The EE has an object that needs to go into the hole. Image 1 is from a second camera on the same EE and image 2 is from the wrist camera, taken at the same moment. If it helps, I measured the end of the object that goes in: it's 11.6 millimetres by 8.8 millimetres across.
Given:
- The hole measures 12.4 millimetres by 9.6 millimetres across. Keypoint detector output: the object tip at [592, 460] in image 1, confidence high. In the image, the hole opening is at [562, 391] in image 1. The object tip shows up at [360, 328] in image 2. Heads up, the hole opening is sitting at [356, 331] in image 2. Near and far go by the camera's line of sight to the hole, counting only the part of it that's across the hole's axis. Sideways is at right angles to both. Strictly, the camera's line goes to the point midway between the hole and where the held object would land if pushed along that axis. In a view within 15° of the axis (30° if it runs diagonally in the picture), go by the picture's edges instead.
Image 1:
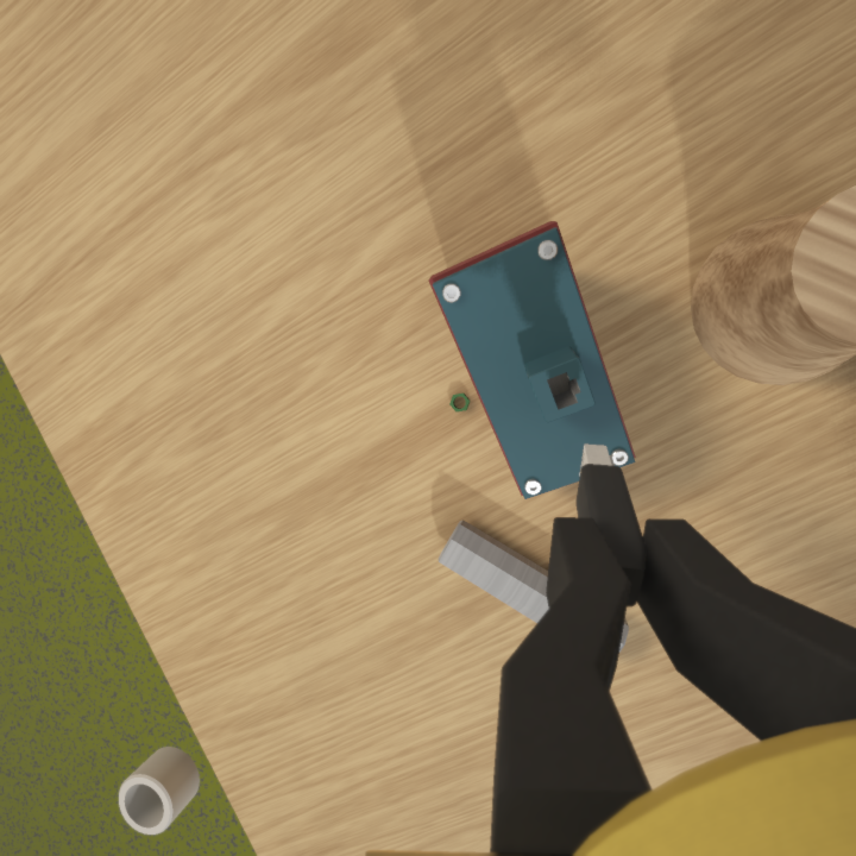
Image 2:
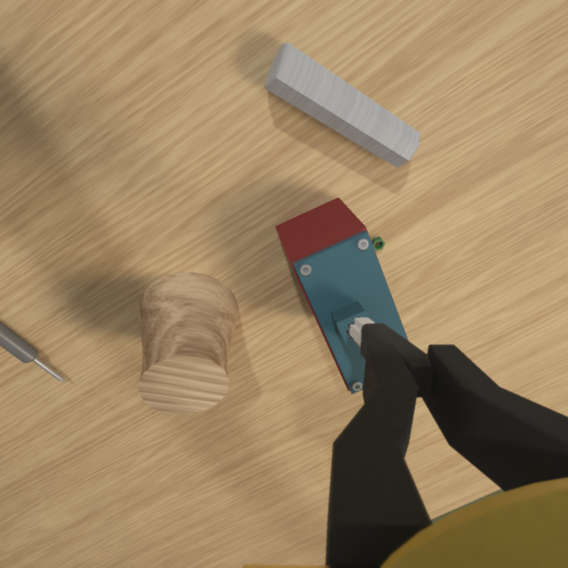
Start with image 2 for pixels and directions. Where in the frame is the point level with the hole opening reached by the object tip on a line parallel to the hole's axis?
[347, 309]
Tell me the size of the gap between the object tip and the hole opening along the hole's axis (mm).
28.0 mm
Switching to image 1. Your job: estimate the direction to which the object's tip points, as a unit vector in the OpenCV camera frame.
[0.17, -0.45, 0.88]
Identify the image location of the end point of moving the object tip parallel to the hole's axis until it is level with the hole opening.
[575, 426]
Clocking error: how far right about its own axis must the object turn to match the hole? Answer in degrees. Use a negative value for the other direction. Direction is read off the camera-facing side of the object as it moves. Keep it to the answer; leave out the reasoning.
-25
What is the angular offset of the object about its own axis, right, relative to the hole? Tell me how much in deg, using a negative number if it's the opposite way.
25
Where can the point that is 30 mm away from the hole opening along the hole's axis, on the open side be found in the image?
[578, 422]
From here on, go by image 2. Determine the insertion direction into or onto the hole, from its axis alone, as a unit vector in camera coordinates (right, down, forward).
[-0.05, -0.27, 0.96]
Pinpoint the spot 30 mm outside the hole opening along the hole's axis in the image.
[372, 355]
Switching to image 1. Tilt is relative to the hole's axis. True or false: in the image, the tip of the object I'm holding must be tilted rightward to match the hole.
False
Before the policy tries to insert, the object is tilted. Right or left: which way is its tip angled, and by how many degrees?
Right, 7 degrees
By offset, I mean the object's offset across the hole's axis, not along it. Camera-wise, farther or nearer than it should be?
Farther
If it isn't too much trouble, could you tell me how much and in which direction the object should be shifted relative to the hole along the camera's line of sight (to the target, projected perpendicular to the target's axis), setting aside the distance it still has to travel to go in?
14.9 mm toward the camera
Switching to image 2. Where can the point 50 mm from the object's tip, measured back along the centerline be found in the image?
[412, 374]
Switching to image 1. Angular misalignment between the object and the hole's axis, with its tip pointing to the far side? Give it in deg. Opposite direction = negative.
-2
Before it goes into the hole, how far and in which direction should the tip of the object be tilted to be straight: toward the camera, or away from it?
2° away from the camera
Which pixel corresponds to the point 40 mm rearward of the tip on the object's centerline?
[610, 542]
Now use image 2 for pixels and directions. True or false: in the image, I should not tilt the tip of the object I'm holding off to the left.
True
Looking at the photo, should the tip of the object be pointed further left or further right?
It should be pointed further right.
